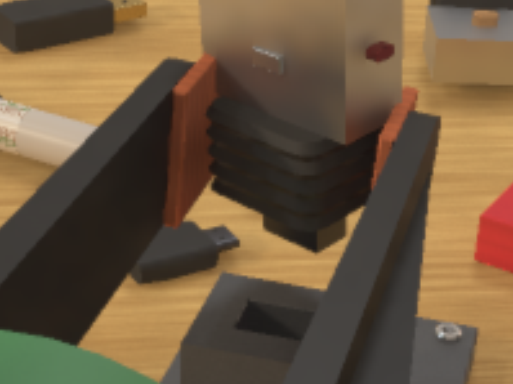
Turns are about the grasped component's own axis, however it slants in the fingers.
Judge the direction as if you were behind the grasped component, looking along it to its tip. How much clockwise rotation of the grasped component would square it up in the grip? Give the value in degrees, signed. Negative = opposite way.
-28
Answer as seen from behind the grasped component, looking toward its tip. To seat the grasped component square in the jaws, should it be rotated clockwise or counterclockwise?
counterclockwise
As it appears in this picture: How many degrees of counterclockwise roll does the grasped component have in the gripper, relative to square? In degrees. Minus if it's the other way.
-28
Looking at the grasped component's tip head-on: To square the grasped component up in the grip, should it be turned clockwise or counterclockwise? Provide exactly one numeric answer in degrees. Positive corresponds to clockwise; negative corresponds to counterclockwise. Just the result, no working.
+28
